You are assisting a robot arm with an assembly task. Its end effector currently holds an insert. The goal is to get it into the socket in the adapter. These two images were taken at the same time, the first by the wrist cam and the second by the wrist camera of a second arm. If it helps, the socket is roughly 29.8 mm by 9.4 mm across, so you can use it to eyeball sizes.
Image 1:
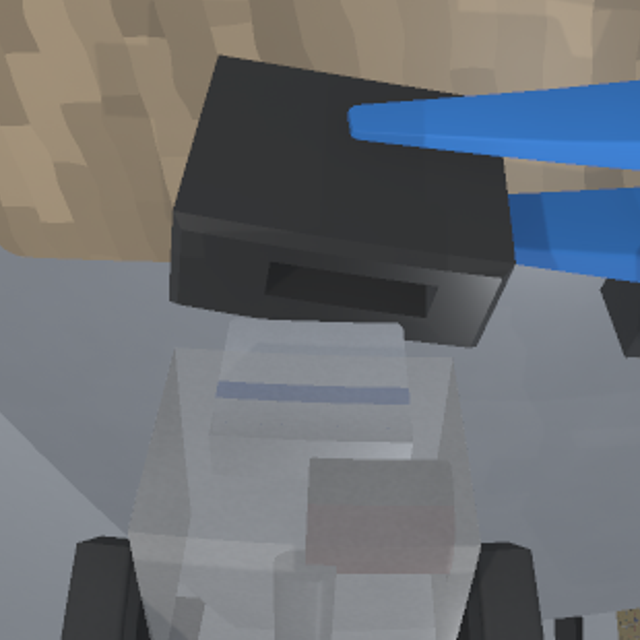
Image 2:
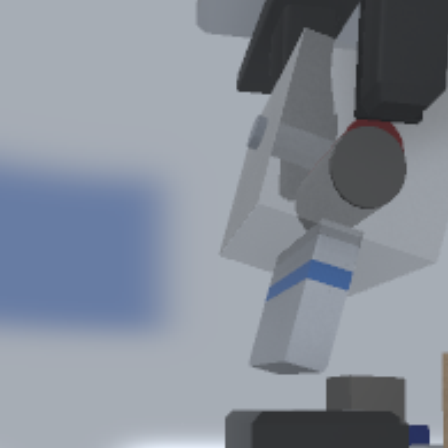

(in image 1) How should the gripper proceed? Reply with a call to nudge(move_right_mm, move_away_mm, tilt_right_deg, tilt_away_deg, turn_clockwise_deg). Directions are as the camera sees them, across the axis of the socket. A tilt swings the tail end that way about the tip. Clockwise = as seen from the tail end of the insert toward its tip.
nudge(5.3, -2.9, -2, 15, 8)
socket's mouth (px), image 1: x=350, y=291
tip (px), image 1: x=315, y=340
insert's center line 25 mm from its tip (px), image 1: x=311, y=443
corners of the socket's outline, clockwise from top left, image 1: x=270, y=261, x=438, y=286, x=426, y=318, x=264, y=294
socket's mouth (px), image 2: x=302, y=410
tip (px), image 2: x=282, y=368
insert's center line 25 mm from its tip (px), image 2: x=311, y=261
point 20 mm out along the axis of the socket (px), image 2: x=302, y=317
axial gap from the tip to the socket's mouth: 9 mm
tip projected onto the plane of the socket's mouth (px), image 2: x=282, y=410
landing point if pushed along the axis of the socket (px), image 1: x=320, y=299
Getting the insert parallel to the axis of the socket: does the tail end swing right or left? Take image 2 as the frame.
left
